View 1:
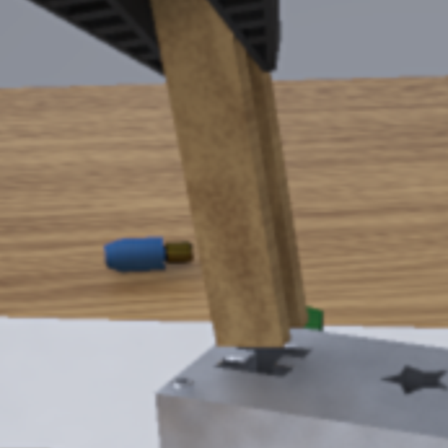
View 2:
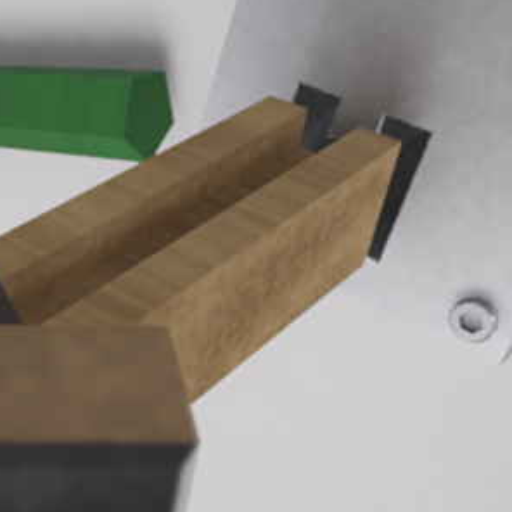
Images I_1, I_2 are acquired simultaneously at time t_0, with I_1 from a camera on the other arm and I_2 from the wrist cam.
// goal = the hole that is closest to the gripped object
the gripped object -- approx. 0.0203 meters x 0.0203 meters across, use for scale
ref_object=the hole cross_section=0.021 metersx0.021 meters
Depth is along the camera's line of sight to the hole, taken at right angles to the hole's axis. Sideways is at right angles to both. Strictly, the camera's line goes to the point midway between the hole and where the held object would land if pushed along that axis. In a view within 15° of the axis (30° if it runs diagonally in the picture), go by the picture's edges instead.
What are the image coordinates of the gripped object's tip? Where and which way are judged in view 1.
(263, 334)

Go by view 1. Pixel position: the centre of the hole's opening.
(264, 357)

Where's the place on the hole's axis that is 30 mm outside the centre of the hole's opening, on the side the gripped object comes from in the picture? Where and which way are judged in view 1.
(259, 257)

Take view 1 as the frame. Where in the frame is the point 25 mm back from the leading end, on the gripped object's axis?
(249, 249)

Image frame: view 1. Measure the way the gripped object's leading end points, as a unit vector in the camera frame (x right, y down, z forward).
[0.11, 0.91, 0.41]

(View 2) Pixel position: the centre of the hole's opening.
(337, 171)

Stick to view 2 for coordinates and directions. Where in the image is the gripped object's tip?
(316, 180)

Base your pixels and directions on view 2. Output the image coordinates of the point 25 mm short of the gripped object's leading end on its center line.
(228, 238)

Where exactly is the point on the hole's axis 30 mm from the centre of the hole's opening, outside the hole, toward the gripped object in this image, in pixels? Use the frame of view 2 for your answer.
(241, 214)

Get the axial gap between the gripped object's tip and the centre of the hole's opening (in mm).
7

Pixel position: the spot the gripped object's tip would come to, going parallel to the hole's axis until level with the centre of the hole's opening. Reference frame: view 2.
(337, 170)

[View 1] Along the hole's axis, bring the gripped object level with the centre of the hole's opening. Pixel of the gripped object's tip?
(264, 357)

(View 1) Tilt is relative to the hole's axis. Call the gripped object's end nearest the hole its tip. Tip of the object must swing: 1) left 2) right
1

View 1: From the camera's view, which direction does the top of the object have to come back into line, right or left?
Right

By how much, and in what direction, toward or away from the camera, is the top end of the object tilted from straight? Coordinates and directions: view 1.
3° away from the camera

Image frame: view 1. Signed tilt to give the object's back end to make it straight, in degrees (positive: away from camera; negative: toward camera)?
-3°

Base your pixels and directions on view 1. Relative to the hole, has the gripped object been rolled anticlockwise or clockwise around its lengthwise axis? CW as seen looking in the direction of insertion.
Anticlockwise

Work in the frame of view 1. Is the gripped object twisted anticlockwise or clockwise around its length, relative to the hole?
Anticlockwise
